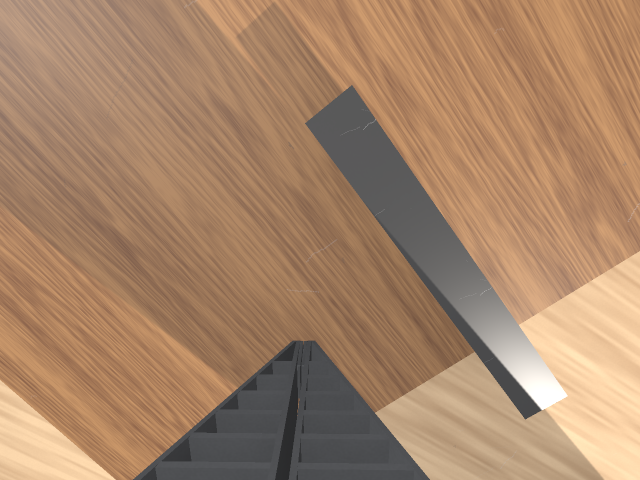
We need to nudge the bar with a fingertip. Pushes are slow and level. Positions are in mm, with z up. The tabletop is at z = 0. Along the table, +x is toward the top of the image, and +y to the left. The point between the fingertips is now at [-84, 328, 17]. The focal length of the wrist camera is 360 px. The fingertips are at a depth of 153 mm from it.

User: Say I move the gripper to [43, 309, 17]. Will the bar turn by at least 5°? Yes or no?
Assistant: Yes

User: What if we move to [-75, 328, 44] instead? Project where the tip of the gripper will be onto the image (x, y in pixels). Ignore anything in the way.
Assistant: [299, 379]
